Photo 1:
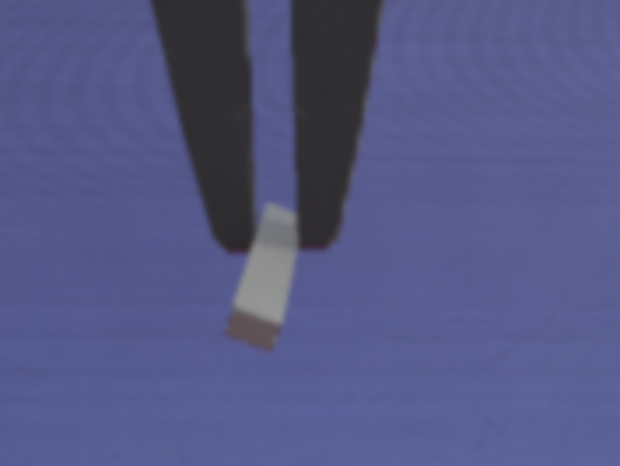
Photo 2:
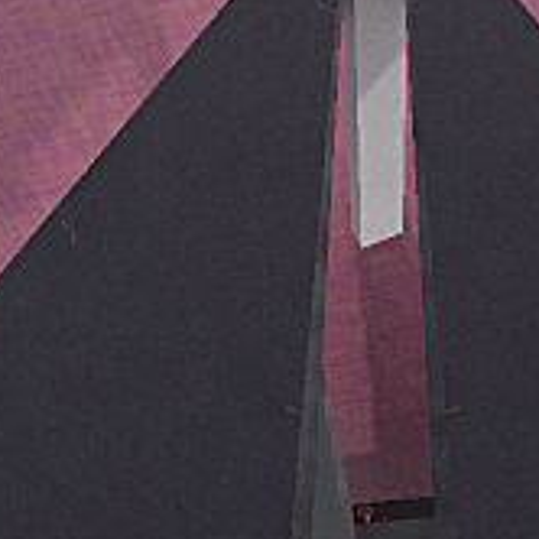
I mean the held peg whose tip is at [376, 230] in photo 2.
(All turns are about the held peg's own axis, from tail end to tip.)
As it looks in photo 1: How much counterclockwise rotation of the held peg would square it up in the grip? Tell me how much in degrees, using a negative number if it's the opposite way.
+24

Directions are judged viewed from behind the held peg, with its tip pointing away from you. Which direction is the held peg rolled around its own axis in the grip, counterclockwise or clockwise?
counterclockwise
